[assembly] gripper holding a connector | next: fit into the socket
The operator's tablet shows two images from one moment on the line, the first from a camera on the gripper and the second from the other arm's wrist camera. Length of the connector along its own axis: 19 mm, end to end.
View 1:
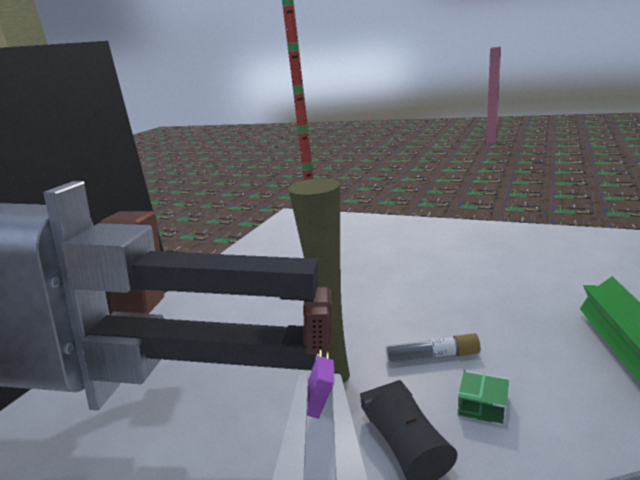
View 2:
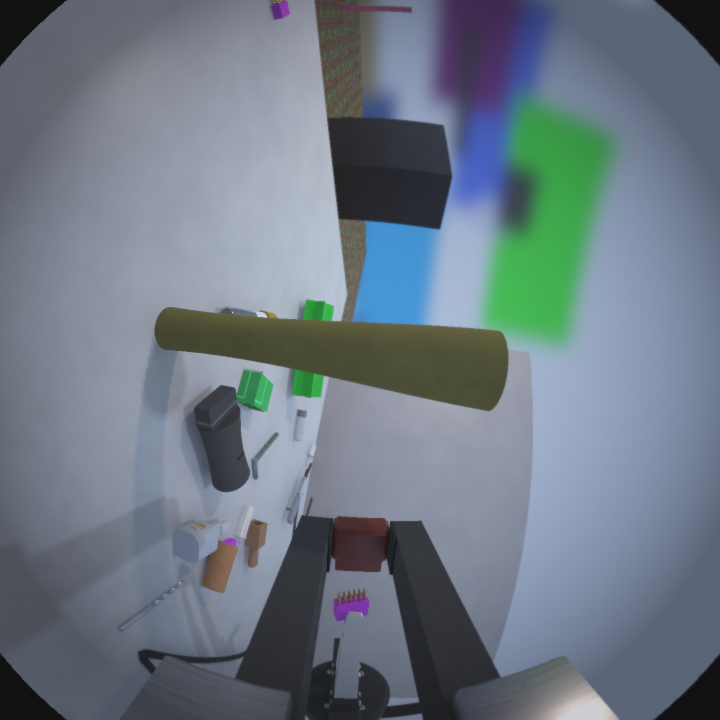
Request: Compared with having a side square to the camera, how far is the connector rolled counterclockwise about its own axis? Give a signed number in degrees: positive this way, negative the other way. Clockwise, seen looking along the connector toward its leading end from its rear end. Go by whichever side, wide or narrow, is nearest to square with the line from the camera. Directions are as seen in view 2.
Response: -21.9
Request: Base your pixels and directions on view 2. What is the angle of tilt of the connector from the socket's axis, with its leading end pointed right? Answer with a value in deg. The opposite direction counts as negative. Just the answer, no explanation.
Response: 0.0
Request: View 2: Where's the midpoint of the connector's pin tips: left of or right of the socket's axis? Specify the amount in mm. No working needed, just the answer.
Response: left, 1 mm
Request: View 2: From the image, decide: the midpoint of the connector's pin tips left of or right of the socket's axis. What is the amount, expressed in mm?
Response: left, 1 mm
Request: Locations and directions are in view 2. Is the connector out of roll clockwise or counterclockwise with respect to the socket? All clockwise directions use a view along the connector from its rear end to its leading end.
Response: clockwise
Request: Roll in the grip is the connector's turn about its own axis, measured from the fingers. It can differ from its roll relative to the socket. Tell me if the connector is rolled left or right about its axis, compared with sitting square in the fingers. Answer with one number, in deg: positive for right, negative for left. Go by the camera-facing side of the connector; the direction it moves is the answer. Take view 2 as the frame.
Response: +18.9
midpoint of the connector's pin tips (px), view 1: [318, 365]
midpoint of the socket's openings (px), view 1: [317, 334]
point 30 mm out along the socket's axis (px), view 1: [316, 379]
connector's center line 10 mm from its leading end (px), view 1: [318, 382]
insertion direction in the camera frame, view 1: [0.00, -0.34, 0.94]
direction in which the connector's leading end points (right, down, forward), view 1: [0.00, -0.34, 0.94]
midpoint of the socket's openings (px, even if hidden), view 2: [357, 565]
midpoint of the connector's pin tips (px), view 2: [352, 592]
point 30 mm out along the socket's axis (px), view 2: [353, 605]
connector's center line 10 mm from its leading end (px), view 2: [351, 604]
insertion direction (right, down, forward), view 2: [0.07, -1.00, -0.04]
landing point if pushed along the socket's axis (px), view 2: [355, 564]
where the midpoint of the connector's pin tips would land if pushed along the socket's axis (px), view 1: [318, 337]
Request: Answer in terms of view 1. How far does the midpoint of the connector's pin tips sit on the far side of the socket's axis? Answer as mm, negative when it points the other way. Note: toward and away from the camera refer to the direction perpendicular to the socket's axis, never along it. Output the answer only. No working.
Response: +1
